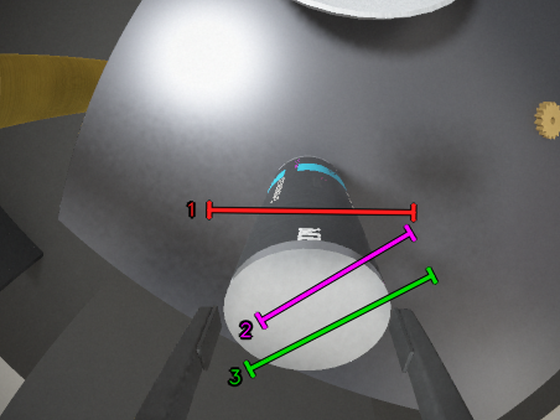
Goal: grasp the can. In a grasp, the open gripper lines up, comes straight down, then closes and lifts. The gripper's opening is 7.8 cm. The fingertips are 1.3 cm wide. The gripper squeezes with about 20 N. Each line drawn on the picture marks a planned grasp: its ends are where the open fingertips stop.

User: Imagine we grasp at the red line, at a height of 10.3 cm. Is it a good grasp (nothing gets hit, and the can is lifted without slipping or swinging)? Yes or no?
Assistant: No
